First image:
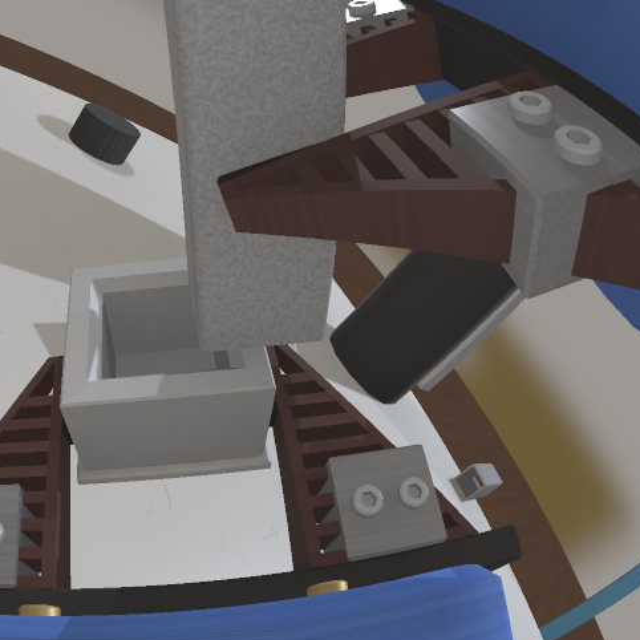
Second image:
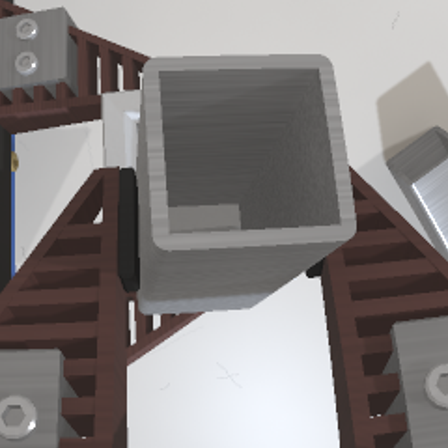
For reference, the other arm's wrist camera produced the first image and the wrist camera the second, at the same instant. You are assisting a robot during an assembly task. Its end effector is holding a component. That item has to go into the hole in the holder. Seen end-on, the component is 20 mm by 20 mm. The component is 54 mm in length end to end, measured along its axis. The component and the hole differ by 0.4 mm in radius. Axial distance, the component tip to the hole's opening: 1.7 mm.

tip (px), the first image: (252, 308)
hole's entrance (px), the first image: (160, 318)
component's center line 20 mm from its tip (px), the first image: (254, 198)
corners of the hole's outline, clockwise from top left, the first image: (101, 285), (212, 274), (231, 359), (99, 371)
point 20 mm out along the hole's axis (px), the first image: (151, 221)
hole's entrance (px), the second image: (195, 168)
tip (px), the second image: (194, 253)
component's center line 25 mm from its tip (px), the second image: (212, 217)
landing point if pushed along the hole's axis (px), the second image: (194, 255)
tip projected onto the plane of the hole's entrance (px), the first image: (252, 316)
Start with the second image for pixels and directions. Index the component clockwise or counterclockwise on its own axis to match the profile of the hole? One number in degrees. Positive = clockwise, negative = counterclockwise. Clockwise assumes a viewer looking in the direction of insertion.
0
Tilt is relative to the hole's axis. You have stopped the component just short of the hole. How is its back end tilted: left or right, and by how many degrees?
Right, 9°
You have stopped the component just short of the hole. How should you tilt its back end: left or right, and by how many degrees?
Left, 9°
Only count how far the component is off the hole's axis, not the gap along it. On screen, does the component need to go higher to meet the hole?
Yes
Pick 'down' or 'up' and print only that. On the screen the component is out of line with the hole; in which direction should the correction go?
up
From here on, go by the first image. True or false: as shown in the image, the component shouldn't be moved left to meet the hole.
False
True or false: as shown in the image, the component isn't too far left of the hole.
True
